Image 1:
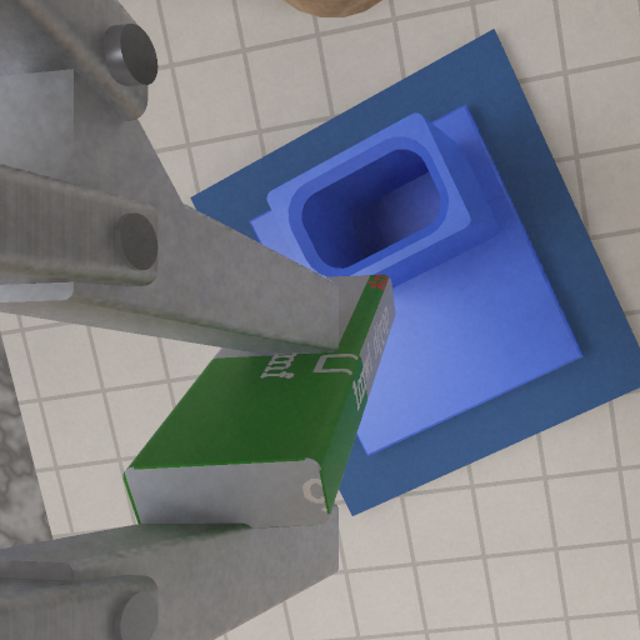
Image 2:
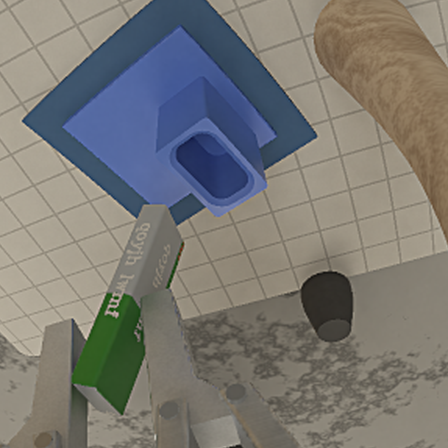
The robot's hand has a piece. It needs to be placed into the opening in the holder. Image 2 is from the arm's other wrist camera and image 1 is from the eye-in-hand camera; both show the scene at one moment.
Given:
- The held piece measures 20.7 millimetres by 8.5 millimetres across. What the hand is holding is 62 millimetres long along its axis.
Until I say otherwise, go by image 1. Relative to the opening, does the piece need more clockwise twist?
No.
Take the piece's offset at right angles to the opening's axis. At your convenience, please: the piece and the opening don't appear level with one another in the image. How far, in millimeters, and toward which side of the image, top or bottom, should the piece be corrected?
Toward the top, 17.1 mm
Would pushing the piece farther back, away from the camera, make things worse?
No
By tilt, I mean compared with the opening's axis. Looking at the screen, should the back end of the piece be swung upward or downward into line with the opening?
upward
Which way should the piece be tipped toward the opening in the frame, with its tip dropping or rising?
dropping
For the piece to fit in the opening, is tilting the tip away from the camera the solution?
No
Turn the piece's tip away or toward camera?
toward
